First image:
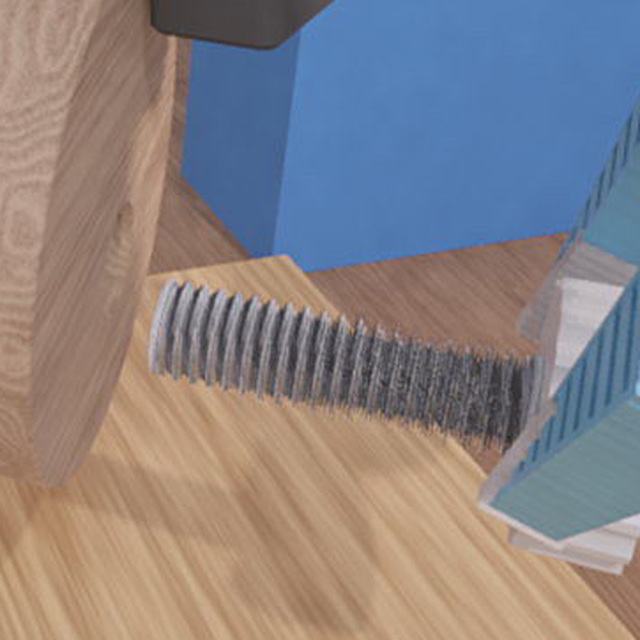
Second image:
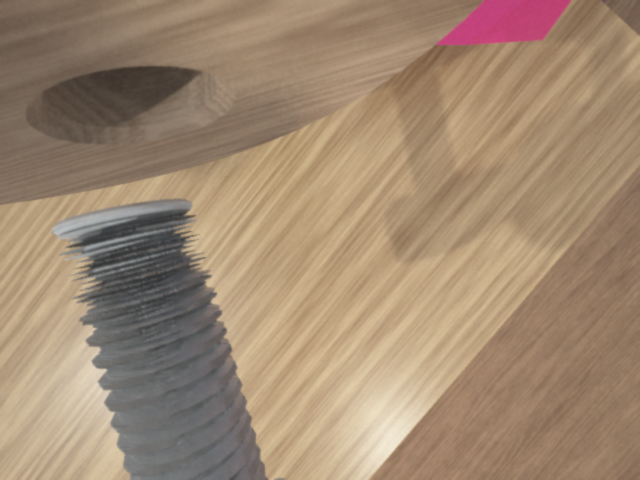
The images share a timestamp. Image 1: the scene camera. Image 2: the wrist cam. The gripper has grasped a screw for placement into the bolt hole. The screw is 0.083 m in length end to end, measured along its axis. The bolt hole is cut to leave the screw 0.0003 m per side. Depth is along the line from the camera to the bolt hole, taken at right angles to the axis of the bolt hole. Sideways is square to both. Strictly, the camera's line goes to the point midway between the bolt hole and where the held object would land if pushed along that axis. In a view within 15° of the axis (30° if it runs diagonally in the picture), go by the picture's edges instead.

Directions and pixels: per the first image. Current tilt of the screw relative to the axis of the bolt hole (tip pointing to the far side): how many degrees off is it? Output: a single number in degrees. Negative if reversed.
+2

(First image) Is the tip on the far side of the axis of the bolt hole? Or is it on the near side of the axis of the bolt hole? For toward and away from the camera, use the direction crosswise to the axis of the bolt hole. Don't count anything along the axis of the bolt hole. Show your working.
The first image: tip at [158, 325], bolt hole at [118, 260]
The second image: tip at [127, 212], bolt hole at [143, 113]
Let g be the gap along the axis, d the offset away from the first image's camera, and s the offset downward in the first image
s ≈ 11.2 mm
In the first image it looks 10.0 mm out along the axis: 0.98 g + 0.18 d = 10.0
In the second image it looks -6.6 mm across the axis (right is positive): 0.97 d - 0.23 s = -6.6
Solving: g = 11.0 mm, d = -4.1 mm
Final answer: Near side

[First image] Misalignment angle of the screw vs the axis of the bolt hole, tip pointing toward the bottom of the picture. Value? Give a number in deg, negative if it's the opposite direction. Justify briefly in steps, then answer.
Tip at [158, 325]
50 mm back along its center line: [433, 387]
If it were straight, that would be at [433, 382]
The difference has a component of 4.8 px toward the bottom of the picture
At about 5.53 px/mm, that's 4.8 / 5.53 = 0.9 mm
Its rear end leans asin(0.9 / 50) = 1° that way, so its tip points toward the top of the picture
Final answer: -1
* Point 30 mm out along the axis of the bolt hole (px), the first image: [271, 289]
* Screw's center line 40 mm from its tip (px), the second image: [194, 448]
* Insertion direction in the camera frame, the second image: [-0.27, -0.96, -0.08]
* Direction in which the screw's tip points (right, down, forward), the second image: [-0.23, -0.97, -0.08]
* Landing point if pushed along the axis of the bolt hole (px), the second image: [104, 143]
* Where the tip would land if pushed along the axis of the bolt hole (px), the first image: [104, 314]
